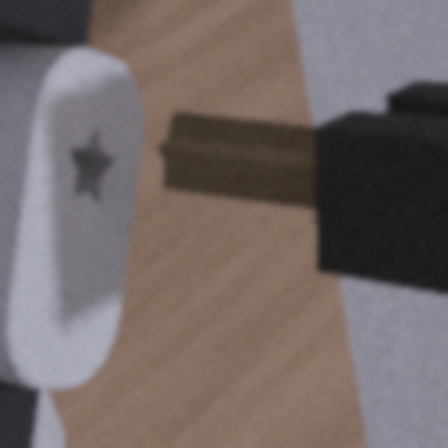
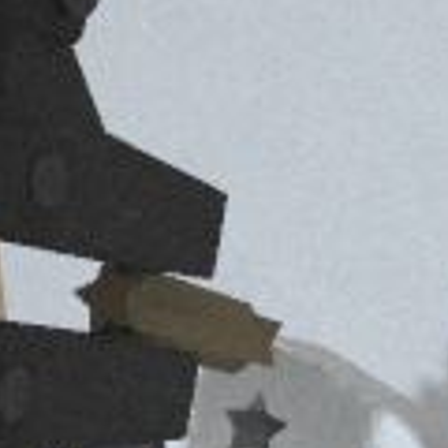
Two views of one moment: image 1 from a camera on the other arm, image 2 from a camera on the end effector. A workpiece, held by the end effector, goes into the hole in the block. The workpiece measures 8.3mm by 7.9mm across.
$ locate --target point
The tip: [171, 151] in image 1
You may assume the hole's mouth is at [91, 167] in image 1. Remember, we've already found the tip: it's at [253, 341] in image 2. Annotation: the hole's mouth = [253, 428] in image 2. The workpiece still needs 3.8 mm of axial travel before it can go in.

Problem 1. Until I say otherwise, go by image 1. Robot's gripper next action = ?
Swing the workpiece's tail end 3° nearer to the camera, pivoting on its tip. Twist it 19° clockwise, as seen from its tail end. Shift the workpiece 3 mm toward the bottom of the picture and 9 mm nearer to the camera. Then guide it straight in.
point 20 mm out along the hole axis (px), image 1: [265, 189]
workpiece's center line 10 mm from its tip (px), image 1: [257, 161]
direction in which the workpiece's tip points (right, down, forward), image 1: [-0.90, -0.15, 0.40]
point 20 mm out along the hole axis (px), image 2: [158, 418]
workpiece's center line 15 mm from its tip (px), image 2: [186, 320]
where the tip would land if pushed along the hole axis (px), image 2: [269, 344]
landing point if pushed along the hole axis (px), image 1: [141, 147]
